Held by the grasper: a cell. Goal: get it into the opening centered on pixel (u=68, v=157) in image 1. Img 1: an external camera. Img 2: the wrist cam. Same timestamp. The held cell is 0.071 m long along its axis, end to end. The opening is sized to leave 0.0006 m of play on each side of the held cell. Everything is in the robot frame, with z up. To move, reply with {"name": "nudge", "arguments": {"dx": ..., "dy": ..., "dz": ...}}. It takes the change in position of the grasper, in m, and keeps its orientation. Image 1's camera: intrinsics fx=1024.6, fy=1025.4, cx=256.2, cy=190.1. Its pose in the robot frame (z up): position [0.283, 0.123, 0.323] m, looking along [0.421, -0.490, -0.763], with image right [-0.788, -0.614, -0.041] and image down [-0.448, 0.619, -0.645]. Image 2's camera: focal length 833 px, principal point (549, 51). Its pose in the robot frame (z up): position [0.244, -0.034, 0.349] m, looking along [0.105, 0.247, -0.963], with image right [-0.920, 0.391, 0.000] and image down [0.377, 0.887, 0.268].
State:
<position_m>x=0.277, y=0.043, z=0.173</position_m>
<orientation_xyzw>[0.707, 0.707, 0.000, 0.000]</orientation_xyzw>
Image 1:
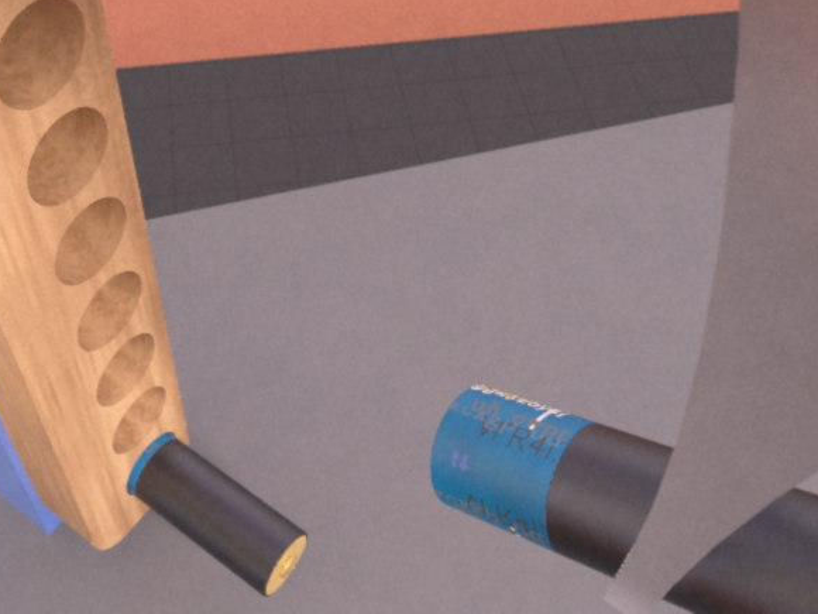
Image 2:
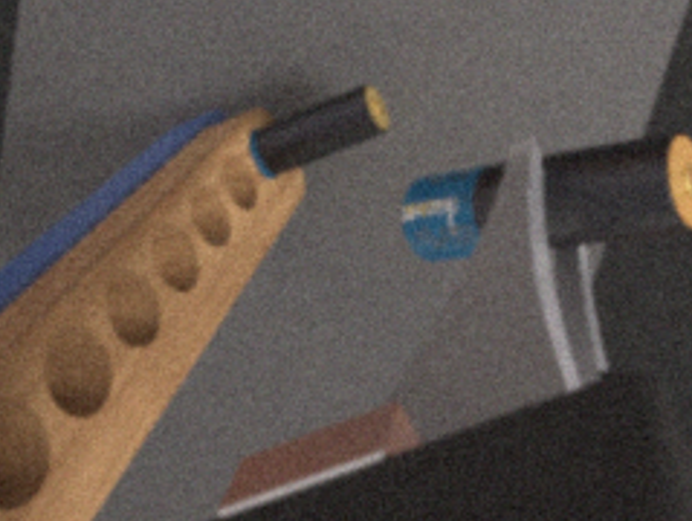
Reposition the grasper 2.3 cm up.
{"name": "nudge", "arguments": {"dx": 0.000, "dy": 0.000, "dz": 0.023}}
